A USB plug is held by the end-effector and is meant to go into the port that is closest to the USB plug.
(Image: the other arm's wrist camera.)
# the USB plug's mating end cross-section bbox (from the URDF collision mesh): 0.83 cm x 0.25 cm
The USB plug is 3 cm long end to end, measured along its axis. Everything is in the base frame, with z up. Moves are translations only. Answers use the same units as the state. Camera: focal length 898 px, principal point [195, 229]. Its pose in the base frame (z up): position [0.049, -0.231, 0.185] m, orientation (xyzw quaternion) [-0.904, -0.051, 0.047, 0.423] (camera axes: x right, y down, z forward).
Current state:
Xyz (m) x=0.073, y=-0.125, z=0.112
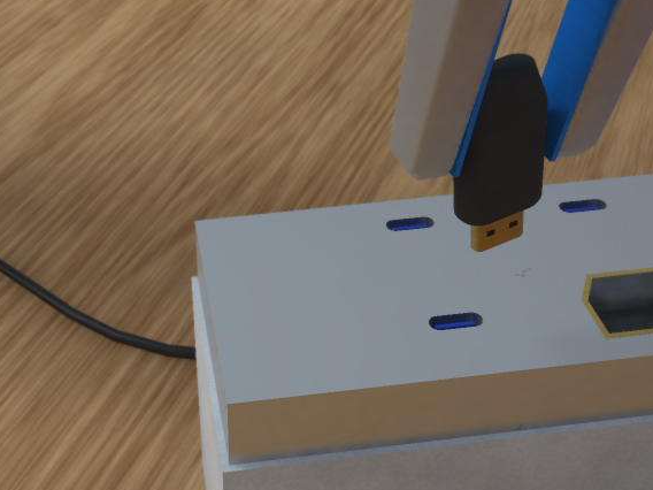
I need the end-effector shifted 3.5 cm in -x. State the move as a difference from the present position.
x=-0.035, y=0.000, z=0.000

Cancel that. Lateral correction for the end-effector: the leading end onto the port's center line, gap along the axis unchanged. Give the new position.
x=0.070, y=-0.124, z=0.112
